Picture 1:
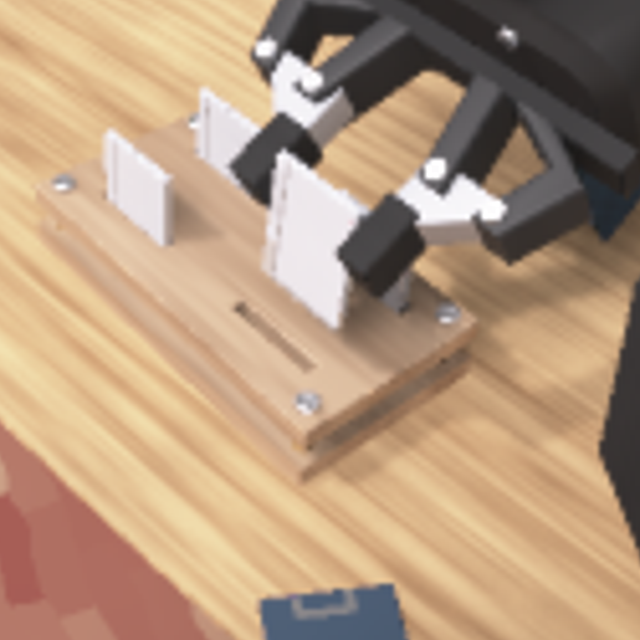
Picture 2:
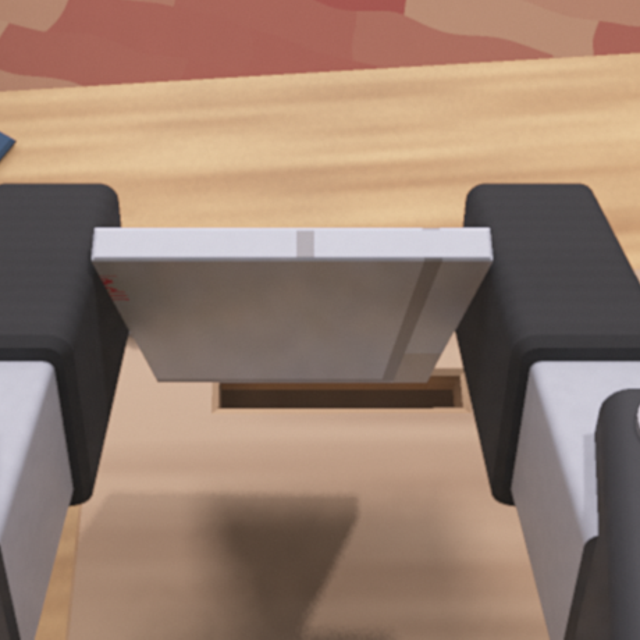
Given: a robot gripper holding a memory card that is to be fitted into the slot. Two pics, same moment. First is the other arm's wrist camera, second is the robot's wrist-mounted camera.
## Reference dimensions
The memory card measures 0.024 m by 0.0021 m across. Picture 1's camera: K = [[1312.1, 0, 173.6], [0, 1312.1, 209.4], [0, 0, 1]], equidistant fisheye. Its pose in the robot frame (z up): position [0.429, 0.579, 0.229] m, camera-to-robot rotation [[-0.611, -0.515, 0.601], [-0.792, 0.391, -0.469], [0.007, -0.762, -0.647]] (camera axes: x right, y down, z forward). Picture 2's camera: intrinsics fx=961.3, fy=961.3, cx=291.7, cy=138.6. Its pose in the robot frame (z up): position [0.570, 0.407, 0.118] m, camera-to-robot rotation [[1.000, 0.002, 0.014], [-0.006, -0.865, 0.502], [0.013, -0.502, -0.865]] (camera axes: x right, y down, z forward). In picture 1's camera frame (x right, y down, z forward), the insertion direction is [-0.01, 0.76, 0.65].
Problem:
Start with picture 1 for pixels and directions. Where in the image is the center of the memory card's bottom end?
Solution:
x=301, y=298
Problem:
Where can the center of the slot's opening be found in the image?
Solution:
x=274, y=334
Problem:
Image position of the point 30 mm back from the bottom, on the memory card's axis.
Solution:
x=318, y=189
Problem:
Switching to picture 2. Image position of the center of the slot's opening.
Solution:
x=340, y=390
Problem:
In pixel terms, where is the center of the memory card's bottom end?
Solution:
x=292, y=371
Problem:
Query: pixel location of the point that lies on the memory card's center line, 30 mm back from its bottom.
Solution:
x=292, y=254
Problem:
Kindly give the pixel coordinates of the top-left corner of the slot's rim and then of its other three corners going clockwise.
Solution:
x=218, y=374, x=461, y=373, x=464, y=407, x=217, y=407
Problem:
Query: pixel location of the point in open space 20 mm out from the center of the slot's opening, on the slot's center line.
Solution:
x=354, y=326
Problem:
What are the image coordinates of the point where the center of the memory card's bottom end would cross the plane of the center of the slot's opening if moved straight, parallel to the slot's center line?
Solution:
x=290, y=410
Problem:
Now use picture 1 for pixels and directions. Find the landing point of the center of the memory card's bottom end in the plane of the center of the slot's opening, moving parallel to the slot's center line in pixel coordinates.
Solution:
x=296, y=343
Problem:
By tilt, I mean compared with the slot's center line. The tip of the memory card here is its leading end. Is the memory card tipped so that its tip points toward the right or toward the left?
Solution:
Its tip points toward the left.
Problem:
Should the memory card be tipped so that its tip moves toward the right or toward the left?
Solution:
Its tip should move toward the right.
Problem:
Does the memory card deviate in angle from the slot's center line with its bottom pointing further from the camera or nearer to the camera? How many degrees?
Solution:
nearer, 2°
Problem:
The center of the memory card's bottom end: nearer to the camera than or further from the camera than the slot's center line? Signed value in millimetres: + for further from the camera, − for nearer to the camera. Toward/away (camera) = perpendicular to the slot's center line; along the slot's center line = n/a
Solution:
-2.2
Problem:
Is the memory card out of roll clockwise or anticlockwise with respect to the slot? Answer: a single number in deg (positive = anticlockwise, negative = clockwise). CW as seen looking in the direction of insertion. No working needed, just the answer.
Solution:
0
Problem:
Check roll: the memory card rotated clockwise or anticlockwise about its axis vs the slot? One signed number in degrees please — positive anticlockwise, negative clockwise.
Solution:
0
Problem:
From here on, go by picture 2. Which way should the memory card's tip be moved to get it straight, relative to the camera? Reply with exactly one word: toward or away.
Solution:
toward
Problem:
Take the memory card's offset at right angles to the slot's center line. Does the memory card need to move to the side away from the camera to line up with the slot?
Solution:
Yes
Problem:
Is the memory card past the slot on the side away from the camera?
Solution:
No
